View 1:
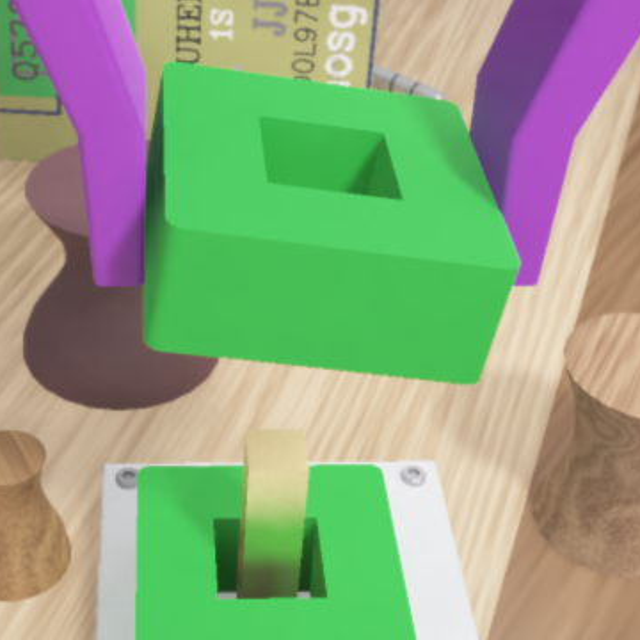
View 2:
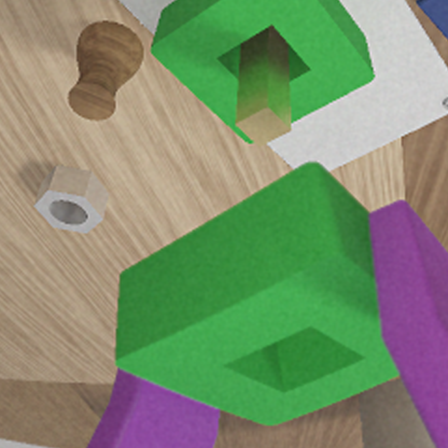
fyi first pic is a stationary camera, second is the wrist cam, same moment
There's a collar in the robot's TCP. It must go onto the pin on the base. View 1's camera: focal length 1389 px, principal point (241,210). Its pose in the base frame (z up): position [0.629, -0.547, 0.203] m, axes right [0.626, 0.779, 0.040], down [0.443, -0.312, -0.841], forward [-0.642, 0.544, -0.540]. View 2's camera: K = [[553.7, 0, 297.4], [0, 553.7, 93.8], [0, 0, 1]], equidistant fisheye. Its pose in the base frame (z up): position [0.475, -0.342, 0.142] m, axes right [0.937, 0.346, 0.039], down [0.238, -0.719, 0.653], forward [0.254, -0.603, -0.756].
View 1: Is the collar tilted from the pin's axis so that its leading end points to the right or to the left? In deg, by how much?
Left, 8°
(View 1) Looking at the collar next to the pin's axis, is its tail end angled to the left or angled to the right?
Right
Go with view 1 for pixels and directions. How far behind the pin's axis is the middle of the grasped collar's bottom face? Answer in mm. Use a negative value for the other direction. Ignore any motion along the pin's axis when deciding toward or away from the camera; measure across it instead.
-4.6
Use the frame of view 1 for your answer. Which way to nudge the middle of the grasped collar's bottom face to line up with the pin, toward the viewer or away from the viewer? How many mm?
Away, 4.6 mm
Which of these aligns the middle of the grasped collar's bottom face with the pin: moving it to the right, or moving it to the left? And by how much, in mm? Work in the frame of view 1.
Left, 1.5 mm
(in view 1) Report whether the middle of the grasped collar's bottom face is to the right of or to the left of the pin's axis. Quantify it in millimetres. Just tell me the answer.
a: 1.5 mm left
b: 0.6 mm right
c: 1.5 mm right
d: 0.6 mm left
c
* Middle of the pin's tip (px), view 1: (276,449)
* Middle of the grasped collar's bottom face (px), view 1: (299,270)
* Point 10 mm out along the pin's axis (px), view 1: (279,402)
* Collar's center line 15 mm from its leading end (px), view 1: (321,183)
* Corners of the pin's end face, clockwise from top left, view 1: (245,429), (303,429), (308,469), (248,470)
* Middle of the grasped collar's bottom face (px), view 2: (281,277)
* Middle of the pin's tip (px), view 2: (263,127)
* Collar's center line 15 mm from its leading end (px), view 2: (292,342)
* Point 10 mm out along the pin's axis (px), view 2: (263,158)
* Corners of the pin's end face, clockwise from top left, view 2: (235,124), (268,106), (291,130), (259,147)
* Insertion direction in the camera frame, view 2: [-0.04, -0.65, 0.76]
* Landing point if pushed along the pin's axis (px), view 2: (278,137)
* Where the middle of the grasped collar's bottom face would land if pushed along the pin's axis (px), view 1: (284,469)
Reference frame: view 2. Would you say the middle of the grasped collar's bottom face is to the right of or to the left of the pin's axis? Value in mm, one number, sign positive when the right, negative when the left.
+3.5
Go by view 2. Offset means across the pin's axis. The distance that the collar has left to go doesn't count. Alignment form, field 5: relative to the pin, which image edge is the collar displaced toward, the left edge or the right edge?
Right edge
